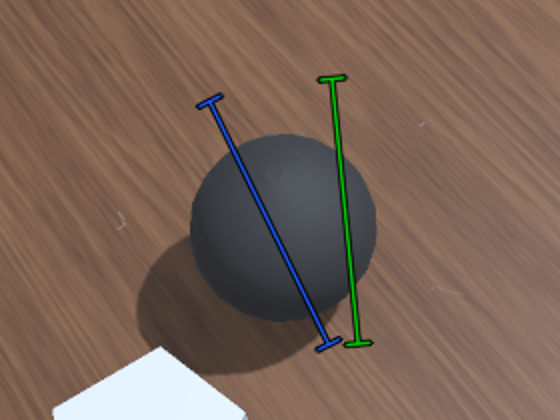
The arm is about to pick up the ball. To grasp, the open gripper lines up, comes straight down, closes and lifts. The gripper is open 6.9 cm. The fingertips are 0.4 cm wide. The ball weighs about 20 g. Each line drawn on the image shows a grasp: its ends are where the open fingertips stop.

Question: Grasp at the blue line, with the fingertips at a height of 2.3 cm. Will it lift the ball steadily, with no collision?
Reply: Yes.
